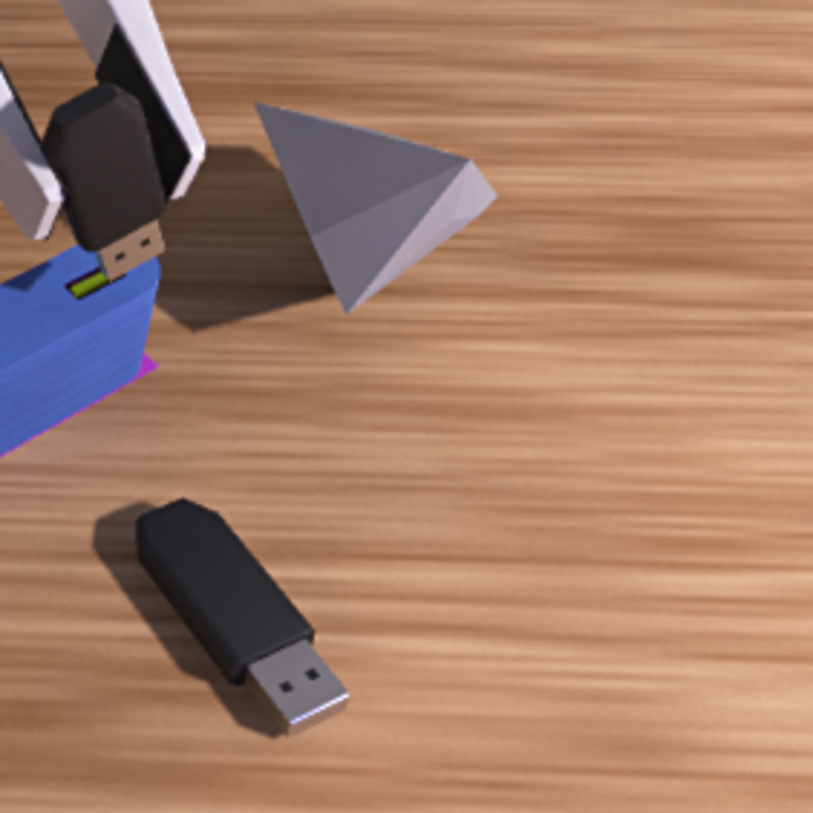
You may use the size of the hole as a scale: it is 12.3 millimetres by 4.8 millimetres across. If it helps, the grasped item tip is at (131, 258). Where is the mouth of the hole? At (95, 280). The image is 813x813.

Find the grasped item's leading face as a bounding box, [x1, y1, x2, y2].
[97, 234, 166, 282]
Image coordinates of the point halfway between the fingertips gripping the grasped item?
(118, 198)
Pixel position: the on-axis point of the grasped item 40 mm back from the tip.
(91, 127)
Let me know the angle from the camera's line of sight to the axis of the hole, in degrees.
44°
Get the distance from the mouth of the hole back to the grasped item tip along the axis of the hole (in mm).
13 mm
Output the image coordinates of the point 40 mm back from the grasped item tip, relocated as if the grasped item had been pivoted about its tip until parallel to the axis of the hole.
(163, 92)
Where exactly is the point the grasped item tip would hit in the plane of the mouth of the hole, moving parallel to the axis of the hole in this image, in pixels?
(122, 307)
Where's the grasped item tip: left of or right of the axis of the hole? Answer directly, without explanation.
right
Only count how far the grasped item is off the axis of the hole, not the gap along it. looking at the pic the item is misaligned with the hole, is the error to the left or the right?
to the right
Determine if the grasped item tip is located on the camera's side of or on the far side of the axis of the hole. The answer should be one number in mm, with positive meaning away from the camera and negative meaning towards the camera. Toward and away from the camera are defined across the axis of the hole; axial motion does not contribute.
-5
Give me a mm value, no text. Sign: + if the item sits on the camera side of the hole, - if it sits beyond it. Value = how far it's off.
5
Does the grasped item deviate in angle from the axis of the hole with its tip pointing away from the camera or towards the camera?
away
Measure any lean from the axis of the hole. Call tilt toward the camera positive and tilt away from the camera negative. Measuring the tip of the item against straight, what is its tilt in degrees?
-14°
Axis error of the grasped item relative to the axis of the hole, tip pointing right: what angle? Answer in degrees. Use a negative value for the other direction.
15
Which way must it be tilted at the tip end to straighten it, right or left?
left
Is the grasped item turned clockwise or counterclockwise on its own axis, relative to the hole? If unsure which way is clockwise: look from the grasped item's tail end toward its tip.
clockwise
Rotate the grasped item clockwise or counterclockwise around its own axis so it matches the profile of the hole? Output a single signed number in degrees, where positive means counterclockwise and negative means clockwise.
12
